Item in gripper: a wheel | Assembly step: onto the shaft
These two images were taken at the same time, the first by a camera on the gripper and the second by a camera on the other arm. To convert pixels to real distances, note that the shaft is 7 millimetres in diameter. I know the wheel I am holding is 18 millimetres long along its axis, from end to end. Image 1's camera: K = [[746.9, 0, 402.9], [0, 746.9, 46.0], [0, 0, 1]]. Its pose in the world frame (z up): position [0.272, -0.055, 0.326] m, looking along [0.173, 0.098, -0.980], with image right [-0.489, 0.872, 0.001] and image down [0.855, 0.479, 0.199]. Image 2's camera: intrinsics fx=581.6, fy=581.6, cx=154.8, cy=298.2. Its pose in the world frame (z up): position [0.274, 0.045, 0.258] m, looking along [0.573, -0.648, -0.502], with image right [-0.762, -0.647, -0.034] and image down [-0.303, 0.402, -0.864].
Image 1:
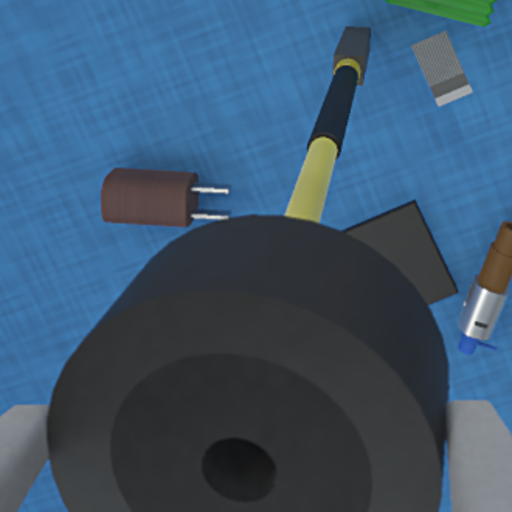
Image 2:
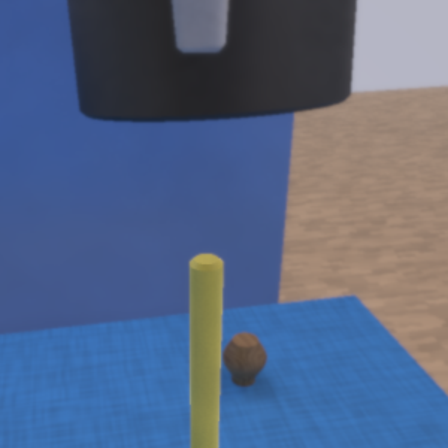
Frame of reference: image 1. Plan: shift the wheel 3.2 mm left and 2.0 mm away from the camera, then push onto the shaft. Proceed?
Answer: Not yet. Tilt the wheel's back end 5° right and 5° towards the camera, pivoting on its leading end. Then make that move, and slide it straight on.
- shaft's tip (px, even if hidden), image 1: [289, 260]
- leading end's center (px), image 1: [281, 365]
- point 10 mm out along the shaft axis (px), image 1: [280, 290]
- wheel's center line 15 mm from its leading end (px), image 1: [246, 451]
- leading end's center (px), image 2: [212, 105]
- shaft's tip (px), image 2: [206, 258]
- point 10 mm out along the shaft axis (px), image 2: [206, 212]
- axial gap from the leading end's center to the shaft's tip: 31.1 mm
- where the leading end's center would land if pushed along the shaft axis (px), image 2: [209, 267]
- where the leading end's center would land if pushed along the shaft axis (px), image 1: [309, 255]
